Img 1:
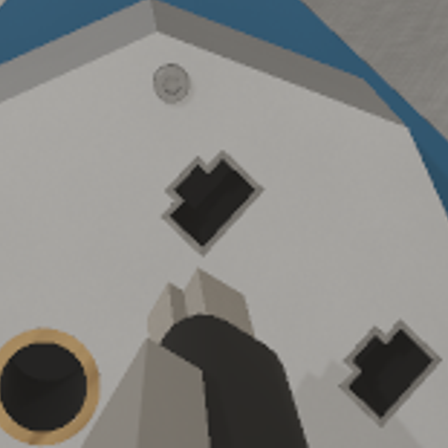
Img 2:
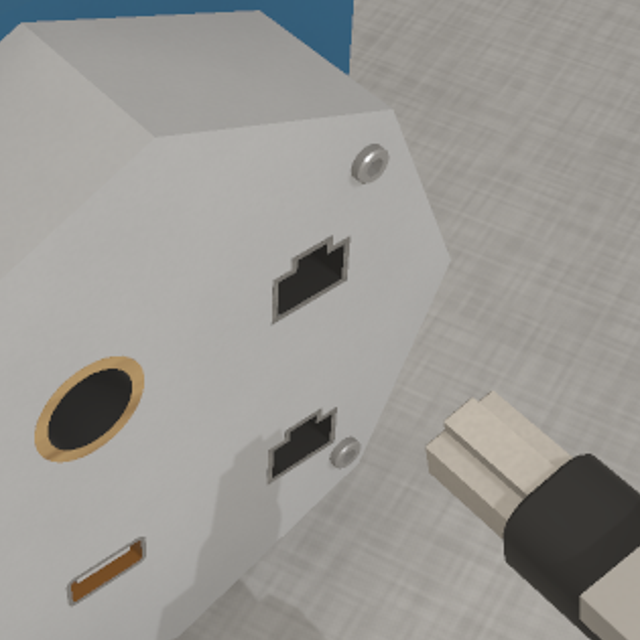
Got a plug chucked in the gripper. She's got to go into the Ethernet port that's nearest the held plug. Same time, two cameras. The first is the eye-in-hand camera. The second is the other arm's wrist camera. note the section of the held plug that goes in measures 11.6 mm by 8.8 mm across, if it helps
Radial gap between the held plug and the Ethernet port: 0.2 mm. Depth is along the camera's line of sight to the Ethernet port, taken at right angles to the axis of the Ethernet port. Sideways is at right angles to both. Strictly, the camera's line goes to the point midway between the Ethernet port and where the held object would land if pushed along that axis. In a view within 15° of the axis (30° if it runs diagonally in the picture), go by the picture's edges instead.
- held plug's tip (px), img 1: (196, 322)
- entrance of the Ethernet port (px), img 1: (212, 203)
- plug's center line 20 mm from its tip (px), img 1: (212, 420)
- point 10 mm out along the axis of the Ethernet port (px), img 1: (219, 229)
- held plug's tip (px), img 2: (459, 430)
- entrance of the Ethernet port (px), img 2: (310, 280)
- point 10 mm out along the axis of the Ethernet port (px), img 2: (358, 321)
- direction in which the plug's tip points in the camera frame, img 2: [-0.61, -0.57, 0.54]
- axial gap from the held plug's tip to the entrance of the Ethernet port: 34.0 mm
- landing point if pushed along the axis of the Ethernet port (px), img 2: (286, 279)
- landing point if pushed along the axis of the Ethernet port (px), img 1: (177, 210)

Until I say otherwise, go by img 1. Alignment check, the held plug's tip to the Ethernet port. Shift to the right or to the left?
right

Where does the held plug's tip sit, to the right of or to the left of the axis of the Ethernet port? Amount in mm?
left, 5.5 mm

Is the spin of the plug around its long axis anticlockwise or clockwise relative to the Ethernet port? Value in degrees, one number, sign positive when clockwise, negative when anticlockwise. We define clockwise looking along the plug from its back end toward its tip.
-12.6
